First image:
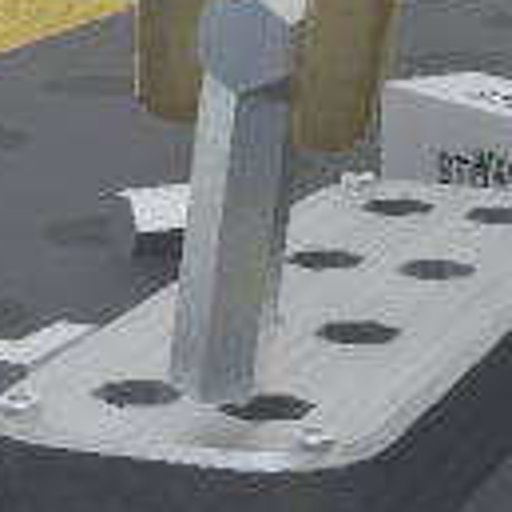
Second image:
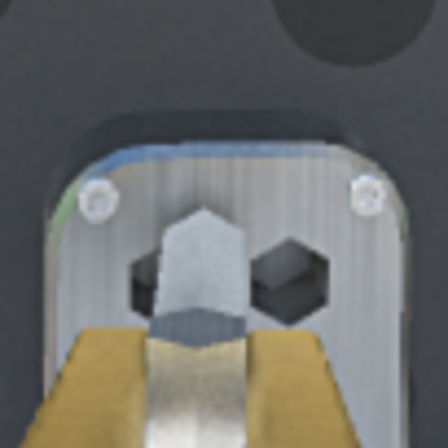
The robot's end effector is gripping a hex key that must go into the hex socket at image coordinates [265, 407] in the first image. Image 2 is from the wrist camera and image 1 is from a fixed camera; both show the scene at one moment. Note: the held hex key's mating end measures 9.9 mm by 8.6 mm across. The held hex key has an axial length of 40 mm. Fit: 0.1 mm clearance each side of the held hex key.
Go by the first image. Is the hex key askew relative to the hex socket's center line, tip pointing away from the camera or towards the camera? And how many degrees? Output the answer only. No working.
2.6 degrees away
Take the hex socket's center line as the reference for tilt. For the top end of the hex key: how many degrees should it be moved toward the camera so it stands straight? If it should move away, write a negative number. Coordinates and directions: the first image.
-2.6°
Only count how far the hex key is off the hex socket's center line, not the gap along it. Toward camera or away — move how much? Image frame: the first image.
3 mm away from the camera.
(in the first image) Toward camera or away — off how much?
3 mm toward the camera.
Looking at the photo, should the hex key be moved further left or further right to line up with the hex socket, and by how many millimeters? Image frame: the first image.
Further right, 5 mm
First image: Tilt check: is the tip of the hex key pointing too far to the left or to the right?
left
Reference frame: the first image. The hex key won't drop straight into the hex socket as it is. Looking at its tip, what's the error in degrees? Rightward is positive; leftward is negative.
-6.6°
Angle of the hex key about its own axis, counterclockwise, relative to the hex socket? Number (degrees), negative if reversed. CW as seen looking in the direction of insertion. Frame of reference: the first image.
0.0
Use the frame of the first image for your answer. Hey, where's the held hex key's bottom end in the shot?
(216, 390)
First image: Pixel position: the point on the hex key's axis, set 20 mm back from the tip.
(241, 190)
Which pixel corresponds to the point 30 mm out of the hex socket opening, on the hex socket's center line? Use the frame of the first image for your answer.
(268, 103)
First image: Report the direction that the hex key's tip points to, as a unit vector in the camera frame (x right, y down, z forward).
[-0.11, 0.95, 0.30]
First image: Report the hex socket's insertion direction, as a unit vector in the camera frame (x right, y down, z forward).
[0.00, 0.97, 0.26]
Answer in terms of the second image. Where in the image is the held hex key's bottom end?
(203, 251)
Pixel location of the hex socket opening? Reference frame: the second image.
(169, 285)
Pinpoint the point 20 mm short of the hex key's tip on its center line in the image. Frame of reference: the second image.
(200, 319)
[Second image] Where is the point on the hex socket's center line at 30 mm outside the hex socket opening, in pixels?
(197, 400)
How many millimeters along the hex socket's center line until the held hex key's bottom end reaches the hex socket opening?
3 mm
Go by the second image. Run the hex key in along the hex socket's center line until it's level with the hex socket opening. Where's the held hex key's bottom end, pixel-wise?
(201, 244)
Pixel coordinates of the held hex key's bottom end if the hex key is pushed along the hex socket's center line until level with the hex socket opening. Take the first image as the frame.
(216, 416)
